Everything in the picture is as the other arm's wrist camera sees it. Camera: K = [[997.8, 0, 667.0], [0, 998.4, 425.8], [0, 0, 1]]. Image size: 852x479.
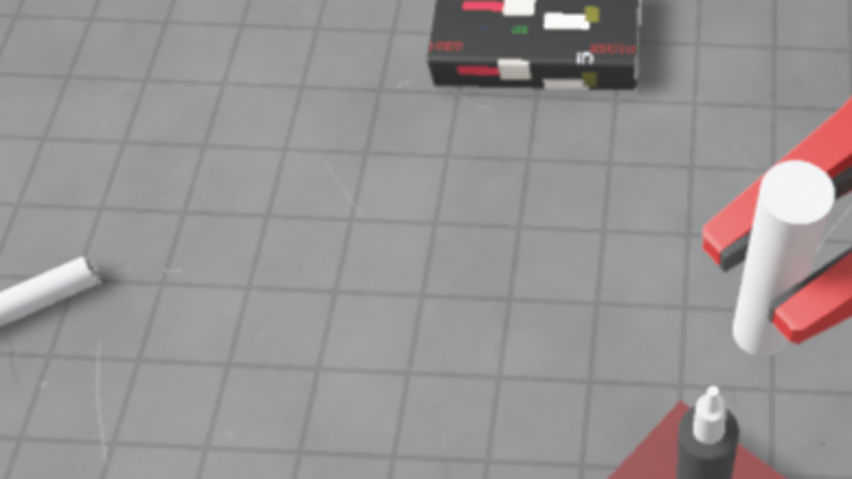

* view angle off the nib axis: 27°

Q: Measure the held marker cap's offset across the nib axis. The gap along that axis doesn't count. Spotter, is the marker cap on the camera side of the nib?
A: Yes

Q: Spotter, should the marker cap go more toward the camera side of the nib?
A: No
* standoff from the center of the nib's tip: 29.9 mm

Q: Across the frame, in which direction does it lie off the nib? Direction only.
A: right

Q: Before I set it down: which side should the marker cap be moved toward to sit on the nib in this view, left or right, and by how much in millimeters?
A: Left, 7.9 millimeters
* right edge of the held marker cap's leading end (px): [789, 335]
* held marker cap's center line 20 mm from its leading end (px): [775, 277]

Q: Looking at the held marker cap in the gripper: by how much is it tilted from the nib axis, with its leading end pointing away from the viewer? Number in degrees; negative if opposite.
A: +3
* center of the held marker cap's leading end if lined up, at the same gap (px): [720, 319]
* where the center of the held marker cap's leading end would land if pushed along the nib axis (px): [748, 401]
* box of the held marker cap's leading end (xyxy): [733, 306, 789, 356]
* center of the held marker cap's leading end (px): [761, 331]
